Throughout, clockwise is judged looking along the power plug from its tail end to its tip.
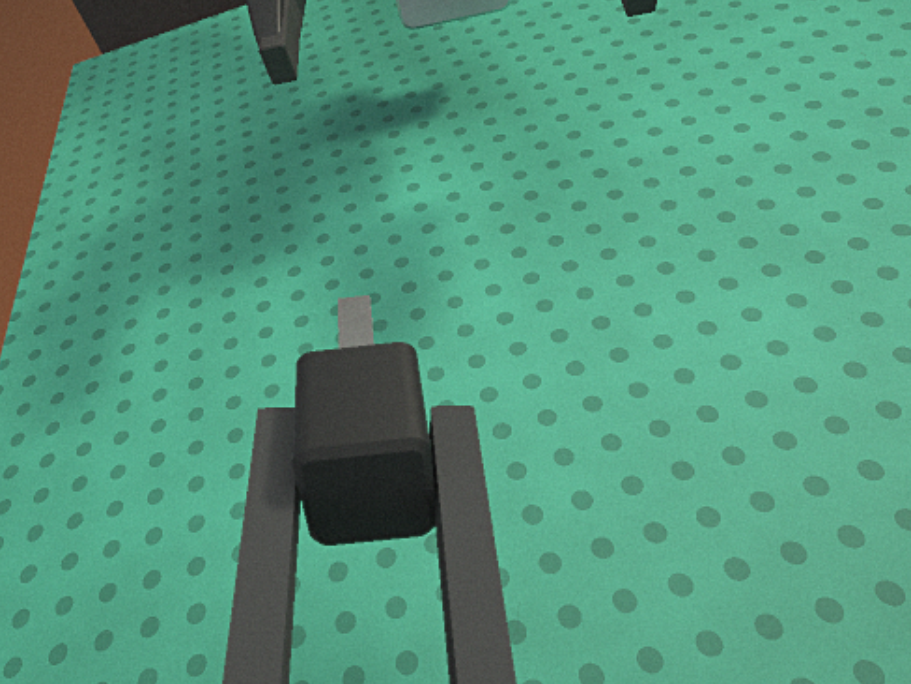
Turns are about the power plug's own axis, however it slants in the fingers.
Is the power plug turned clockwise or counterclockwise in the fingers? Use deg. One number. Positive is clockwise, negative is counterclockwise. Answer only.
-6
